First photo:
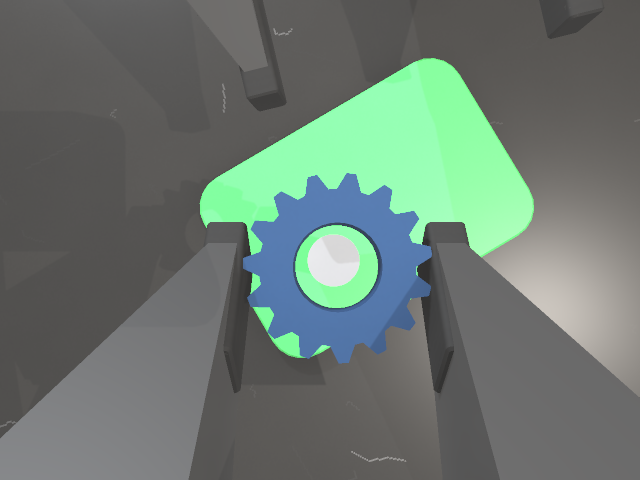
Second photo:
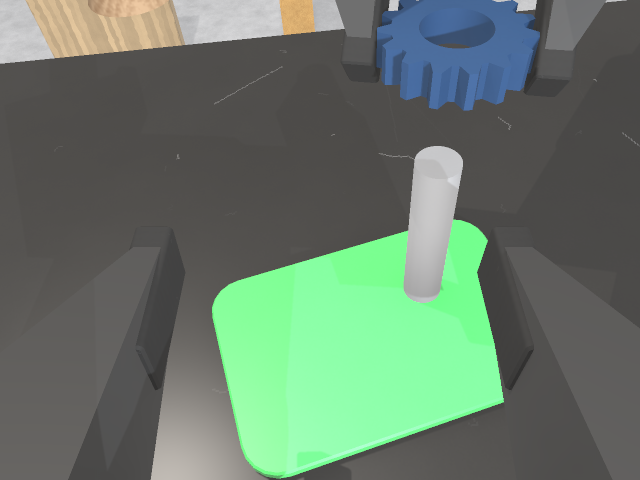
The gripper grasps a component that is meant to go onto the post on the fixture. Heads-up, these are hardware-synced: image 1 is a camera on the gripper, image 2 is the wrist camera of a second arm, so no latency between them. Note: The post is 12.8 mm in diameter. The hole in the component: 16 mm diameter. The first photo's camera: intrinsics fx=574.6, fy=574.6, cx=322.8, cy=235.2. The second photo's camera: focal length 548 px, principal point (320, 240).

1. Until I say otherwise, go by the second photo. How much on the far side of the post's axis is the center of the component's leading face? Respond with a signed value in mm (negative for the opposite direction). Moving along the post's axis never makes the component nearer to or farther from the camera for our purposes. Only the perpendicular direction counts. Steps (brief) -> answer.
Leading end at (451, 63), post at (438, 162)
Gap along the axis ≈ 29.4 mm
Pushed straight on, it lands at (438, 159)
Its miss has a component of 2.9 px to the far side
Scale that way ≈ 2.58 px/mm
Offset = 2.9 / 2.58 = 1.1 mm
Answer: 1.1
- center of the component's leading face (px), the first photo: (336, 266)
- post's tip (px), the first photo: (333, 260)
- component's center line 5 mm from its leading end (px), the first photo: (337, 266)
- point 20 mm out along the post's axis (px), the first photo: (335, 260)
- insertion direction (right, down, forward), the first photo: [0.00, 0.04, 1.00]
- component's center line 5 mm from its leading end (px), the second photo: (454, 43)
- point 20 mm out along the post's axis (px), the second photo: (447, 100)
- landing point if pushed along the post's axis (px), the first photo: (333, 264)
